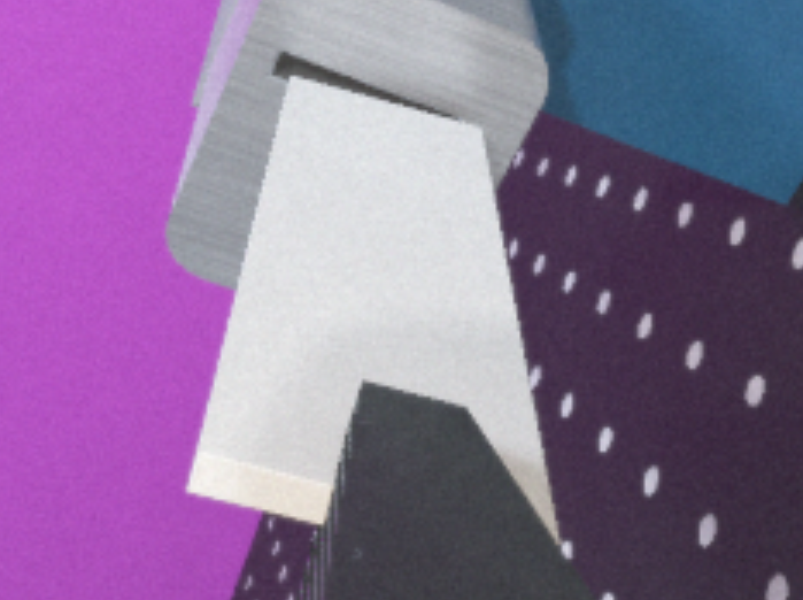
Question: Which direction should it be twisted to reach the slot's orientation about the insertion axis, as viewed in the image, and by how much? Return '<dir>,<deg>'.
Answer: clockwise,7
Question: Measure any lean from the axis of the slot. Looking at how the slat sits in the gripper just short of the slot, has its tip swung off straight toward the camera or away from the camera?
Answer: Its tip has swung 9° away from the camera.
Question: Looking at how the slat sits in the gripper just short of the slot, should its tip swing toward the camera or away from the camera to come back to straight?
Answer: Its tip should swing 9° toward the camera.
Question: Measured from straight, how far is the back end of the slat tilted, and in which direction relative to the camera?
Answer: 9°, toward the camera
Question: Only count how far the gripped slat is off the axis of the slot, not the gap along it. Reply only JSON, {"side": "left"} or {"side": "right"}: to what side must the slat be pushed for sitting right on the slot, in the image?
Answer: {"side": "left"}
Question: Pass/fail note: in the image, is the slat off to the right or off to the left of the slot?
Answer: Off to the right
